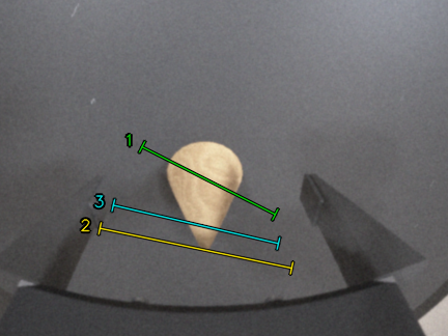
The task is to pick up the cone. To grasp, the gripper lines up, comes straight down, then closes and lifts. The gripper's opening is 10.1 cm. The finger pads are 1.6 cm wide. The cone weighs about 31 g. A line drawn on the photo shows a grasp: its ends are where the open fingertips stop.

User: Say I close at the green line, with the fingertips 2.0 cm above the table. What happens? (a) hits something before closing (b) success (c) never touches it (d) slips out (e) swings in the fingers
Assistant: b
